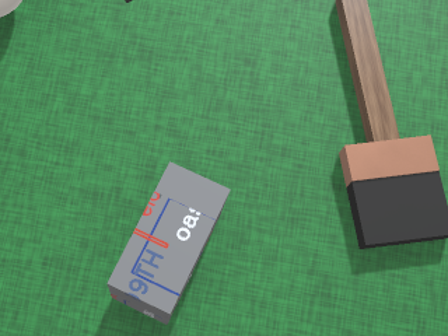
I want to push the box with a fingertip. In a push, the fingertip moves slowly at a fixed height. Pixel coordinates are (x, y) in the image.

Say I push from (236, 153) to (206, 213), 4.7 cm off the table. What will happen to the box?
It slides, and turns clockwise by about 10° (seen from above).
